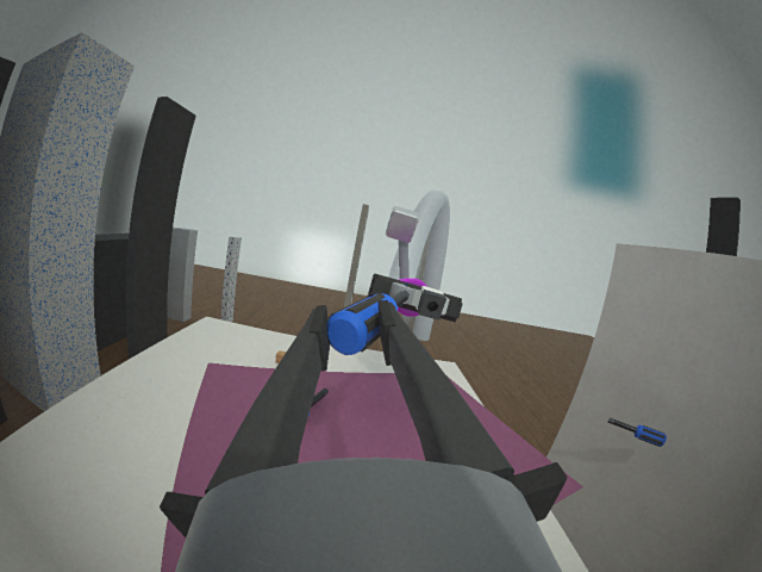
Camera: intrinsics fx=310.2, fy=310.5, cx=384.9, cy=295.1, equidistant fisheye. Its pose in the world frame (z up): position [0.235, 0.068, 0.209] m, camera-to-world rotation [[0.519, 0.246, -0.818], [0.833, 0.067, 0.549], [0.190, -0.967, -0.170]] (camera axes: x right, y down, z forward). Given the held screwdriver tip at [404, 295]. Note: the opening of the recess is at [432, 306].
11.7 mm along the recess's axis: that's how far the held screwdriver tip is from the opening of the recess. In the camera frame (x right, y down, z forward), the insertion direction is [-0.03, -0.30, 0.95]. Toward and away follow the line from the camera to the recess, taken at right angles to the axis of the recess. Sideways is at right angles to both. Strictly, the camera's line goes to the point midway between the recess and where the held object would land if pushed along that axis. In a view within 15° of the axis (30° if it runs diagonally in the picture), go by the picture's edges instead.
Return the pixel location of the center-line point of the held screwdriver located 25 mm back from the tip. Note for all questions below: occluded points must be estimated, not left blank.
[395, 300]
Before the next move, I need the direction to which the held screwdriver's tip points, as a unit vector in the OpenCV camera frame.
[0.31, -0.17, 0.94]
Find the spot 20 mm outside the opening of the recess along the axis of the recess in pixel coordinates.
[436, 314]
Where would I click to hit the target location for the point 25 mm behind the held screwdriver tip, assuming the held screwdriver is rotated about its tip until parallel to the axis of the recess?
[407, 305]
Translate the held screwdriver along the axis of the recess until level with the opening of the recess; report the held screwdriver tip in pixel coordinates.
[403, 291]
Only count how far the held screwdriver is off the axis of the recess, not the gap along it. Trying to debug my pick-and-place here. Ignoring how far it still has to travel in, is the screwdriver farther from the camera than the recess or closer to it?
Closer
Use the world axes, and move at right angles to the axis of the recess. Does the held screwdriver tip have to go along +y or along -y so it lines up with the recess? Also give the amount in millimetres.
+y, 25.7 mm
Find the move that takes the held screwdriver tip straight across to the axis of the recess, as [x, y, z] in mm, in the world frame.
[13.0, 25.7, -9.1]
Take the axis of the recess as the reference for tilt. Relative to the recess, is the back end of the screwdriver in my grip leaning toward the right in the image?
No
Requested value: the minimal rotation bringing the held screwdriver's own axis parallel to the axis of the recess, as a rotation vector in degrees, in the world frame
[4, 2, 20]
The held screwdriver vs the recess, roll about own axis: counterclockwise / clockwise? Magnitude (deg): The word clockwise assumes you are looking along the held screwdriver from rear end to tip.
Unclear from this view: probably between 17° clockwise and 11° counterclockwise. I'd look again from closer, or from another side.
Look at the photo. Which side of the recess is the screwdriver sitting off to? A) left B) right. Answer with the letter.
A
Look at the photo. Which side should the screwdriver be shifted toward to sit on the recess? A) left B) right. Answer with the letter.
B
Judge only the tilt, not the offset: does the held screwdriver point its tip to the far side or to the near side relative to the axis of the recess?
far side
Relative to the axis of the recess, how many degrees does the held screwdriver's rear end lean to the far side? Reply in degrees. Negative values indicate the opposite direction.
-14
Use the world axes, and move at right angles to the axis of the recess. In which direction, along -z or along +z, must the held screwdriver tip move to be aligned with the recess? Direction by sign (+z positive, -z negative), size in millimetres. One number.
-9.1
